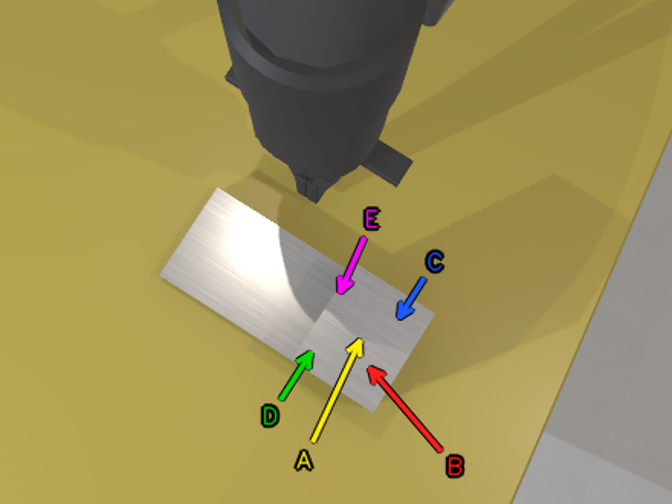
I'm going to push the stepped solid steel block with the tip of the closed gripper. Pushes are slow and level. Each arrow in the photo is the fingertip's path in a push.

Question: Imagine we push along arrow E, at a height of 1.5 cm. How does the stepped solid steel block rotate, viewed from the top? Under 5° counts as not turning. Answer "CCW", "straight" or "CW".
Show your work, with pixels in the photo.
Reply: The push goes from (363, 238) to (340, 291).
In the photo, it goes mostly down.
The center of mass is at (329, 319).
The push's line passes through the center of mass.
Pushing down, through the center of mass, slides it with almost no turn.
Answer: straight
